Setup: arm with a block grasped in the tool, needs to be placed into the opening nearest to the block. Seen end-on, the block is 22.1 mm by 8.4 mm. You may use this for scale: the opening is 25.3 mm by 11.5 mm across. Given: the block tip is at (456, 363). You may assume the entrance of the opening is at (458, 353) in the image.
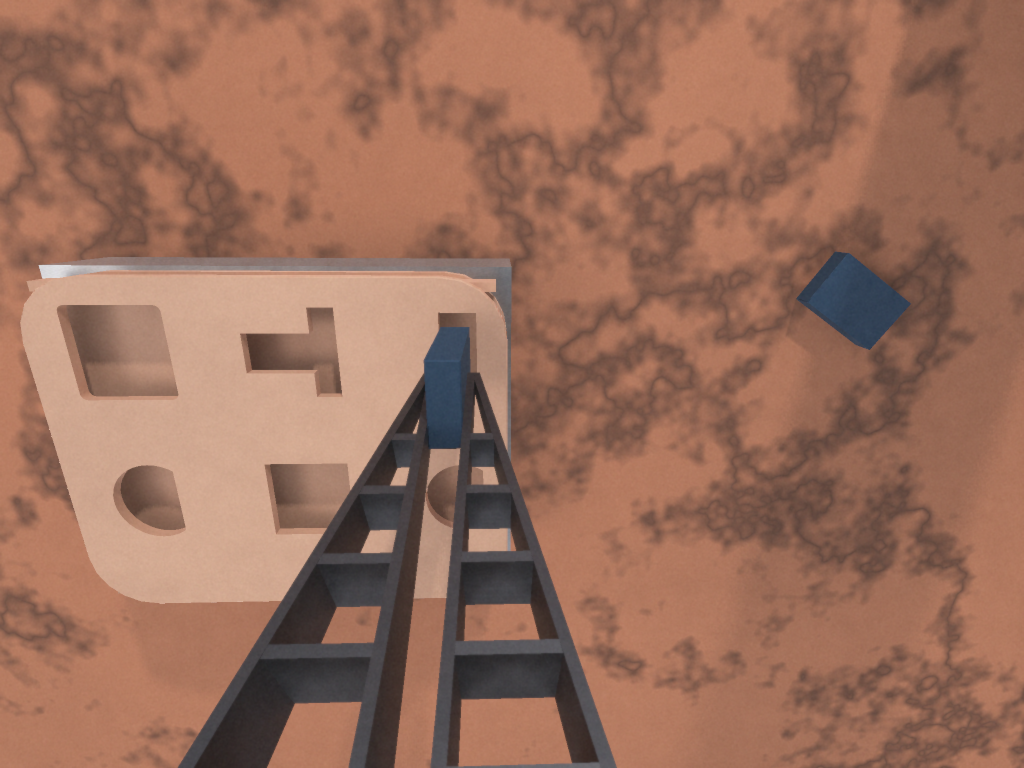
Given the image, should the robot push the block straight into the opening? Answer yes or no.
Yes. It's lined up and straight, so push it straight in.
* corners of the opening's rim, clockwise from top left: (437, 312), (476, 312), (477, 391), (441, 391)
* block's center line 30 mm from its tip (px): (446, 399)
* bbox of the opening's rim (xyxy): [437, 312, 477, 391]
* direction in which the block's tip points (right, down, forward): [-0.03, -0.32, 0.95]
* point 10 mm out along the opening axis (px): (455, 362)
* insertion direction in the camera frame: [-0.04, -0.32, 0.95]
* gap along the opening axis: 8 mm
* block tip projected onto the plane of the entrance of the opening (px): (458, 356)
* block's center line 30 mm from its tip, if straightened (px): (446, 398)
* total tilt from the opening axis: 0°
